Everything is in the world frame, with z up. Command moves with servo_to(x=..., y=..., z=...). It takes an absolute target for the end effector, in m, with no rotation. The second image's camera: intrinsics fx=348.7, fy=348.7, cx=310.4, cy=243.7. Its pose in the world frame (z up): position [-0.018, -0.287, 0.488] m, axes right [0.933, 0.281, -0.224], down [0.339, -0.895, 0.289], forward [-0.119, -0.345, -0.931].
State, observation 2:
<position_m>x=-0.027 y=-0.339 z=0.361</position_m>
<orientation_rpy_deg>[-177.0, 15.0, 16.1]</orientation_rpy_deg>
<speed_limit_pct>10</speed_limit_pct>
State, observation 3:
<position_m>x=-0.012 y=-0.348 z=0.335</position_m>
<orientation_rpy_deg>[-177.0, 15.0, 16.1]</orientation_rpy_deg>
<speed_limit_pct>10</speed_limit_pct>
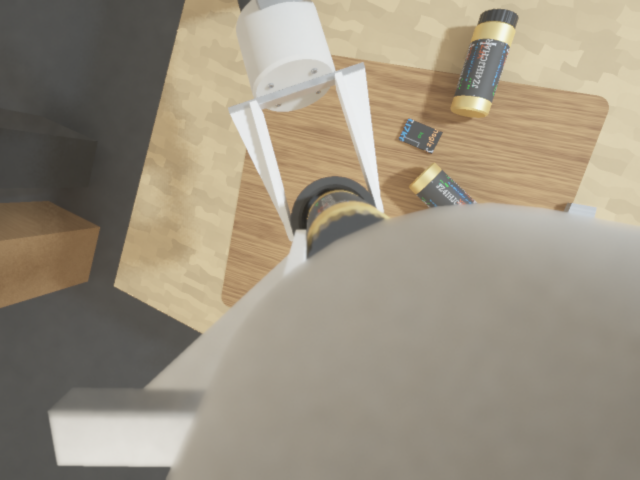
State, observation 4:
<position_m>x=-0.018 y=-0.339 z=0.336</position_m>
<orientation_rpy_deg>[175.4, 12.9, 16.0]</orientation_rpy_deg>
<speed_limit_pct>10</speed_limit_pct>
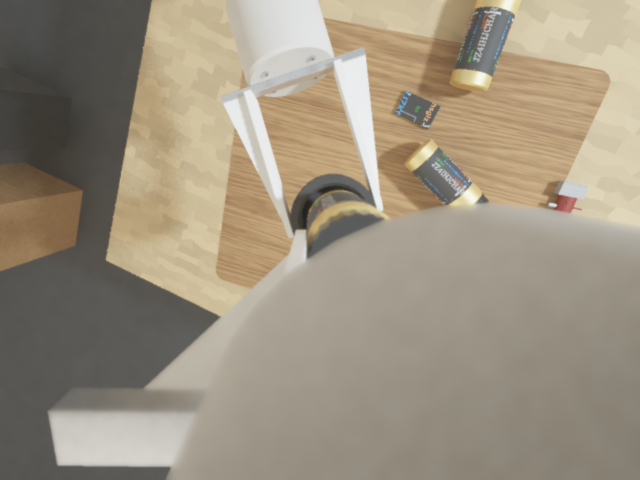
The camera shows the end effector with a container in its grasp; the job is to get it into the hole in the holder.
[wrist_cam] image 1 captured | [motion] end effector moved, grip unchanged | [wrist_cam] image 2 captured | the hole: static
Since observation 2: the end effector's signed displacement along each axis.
x=0.009 y=0.000 z=-0.025
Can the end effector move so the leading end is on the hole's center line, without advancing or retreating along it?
servo_to(x=-0.021, y=-0.339, z=0.337)
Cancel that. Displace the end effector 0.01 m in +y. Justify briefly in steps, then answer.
Now at x=-0.018 y=-0.339 z=0.336
Move by x=0.000 y=0.010 z=0.000
x: -0.018 + 0.000 = -0.018
y: -0.339 + 0.010 = -0.329
z: 0.336 + 0.000 = 0.336
Answer: servo_to(x=-0.018, y=-0.329, z=0.336)
